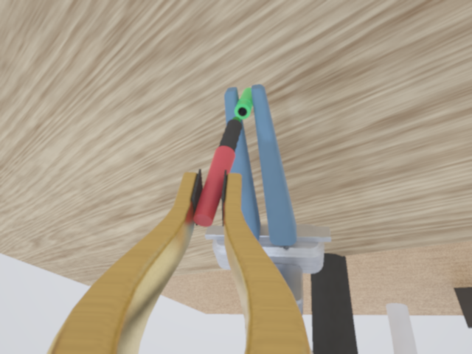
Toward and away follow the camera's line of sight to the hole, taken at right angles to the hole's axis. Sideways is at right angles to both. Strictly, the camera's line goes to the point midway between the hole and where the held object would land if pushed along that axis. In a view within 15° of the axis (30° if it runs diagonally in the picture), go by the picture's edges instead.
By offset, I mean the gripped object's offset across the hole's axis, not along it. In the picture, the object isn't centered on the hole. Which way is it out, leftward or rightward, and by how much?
Leftward, 1 mm
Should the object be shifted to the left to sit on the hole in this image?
No
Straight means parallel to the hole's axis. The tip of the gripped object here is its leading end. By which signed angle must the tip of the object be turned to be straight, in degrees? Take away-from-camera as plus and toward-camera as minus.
+6.8°
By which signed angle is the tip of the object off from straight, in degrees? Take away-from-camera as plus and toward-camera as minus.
-6.8°
